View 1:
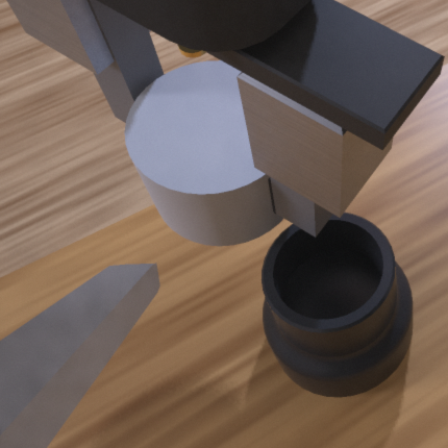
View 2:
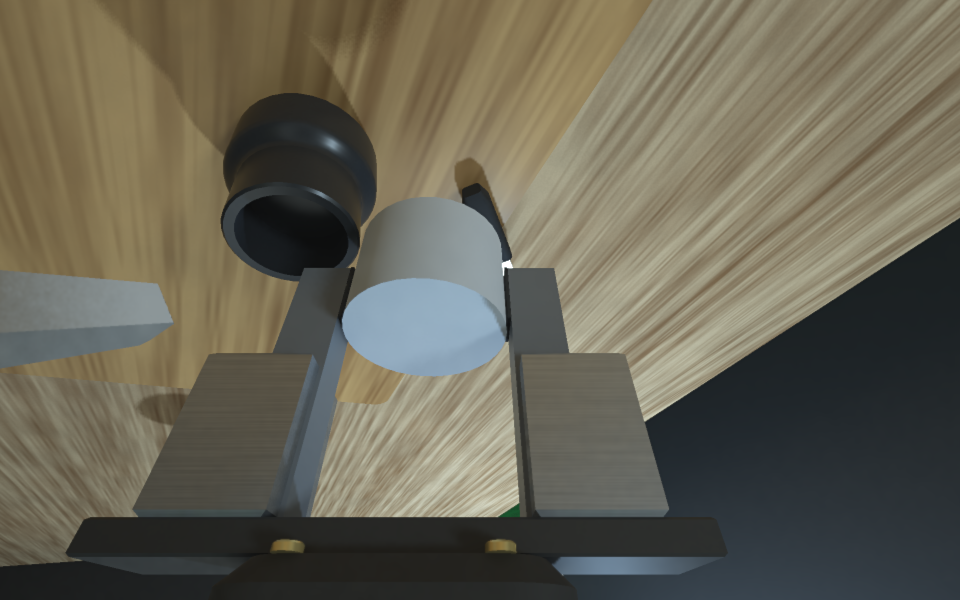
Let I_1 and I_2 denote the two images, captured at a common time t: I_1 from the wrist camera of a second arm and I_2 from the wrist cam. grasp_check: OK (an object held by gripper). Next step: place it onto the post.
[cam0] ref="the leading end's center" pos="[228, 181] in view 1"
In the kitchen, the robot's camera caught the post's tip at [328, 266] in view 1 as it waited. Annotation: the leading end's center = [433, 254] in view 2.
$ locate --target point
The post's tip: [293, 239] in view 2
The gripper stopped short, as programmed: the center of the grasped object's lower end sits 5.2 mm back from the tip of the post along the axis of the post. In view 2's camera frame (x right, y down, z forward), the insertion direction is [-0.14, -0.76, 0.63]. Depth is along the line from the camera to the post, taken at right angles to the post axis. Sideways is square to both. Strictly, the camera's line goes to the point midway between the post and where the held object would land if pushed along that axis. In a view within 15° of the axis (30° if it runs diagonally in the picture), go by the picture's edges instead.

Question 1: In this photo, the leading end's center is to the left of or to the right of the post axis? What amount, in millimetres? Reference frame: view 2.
41.4 mm right
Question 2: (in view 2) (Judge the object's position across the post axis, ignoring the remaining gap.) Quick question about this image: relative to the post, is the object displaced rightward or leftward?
It's displaced rightward.
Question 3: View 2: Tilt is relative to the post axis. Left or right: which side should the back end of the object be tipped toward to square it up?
Right
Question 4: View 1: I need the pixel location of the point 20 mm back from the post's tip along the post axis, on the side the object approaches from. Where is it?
[319, 231]
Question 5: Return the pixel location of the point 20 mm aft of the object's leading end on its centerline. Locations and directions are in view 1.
[218, 145]
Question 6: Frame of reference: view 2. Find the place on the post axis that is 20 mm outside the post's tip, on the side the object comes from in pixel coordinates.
[283, 288]
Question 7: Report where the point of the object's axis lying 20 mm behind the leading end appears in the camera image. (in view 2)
[428, 302]
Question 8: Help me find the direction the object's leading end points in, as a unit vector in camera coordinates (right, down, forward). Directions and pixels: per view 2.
[0.00, -0.76, 0.65]
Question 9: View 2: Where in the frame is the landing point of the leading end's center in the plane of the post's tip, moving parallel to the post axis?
[431, 243]
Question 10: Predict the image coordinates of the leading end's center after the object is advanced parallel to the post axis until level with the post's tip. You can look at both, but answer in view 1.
[232, 191]
